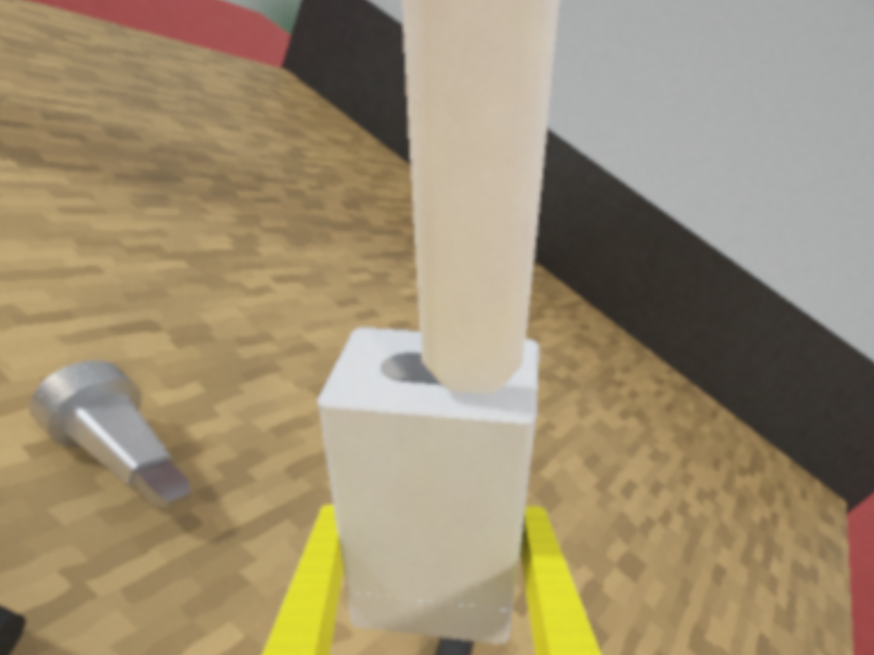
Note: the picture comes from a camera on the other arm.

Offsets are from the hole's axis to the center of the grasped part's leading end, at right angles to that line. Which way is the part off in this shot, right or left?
It's off to the right.

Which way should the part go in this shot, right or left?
It should go left.

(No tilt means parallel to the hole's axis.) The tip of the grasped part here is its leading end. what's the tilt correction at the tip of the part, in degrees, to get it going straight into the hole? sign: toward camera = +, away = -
+9°

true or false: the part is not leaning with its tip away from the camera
false

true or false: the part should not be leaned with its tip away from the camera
true

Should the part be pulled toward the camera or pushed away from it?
pushed
